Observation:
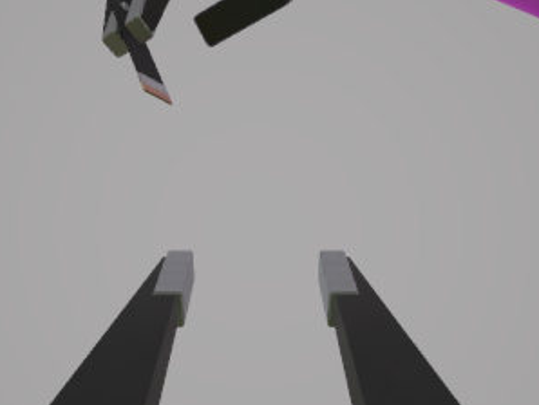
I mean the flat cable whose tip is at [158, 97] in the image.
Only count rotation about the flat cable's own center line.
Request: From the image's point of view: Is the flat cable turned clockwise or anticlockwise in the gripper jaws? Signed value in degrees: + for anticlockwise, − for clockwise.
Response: 10

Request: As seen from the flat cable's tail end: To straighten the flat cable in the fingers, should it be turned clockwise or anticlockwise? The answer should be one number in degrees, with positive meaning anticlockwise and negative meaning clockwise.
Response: 10
